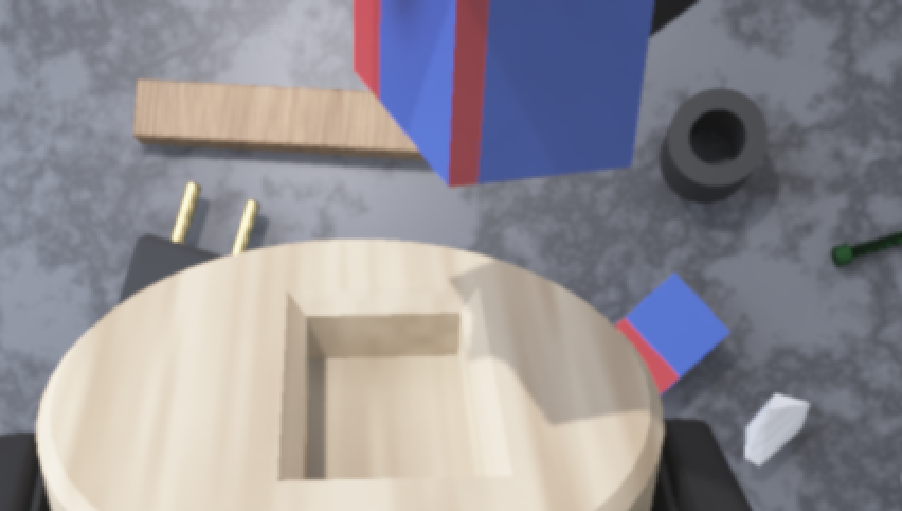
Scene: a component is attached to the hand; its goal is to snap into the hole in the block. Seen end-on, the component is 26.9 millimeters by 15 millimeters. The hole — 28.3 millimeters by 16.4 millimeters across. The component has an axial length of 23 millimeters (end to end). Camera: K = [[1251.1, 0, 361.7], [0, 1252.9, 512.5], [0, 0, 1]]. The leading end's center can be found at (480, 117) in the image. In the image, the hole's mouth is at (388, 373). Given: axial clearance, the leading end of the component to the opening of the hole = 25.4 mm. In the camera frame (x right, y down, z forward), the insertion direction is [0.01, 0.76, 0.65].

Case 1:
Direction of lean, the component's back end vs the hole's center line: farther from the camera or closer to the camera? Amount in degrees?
farther, 3°
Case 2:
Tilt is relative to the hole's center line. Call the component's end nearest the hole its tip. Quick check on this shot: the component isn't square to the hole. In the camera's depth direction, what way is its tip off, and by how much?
Toward the camera, 3°
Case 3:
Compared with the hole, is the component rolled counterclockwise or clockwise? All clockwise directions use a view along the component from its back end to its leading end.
counterclockwise
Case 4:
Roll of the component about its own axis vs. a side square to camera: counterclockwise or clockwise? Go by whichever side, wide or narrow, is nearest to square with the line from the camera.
counterclockwise
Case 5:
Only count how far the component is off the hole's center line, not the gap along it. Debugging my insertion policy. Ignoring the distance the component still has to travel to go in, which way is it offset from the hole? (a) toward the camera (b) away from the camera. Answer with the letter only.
b
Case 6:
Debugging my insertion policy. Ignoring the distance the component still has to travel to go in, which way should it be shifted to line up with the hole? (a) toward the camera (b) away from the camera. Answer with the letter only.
a
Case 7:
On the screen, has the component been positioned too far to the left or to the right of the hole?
It has been positioned too far to the right.
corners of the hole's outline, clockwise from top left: (305, 299), (461, 296), (487, 462), (301, 466)
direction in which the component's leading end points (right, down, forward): [0.00, 0.79, 0.61]
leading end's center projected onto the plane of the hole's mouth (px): (468, 369)
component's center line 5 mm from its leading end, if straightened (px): (483, 58)
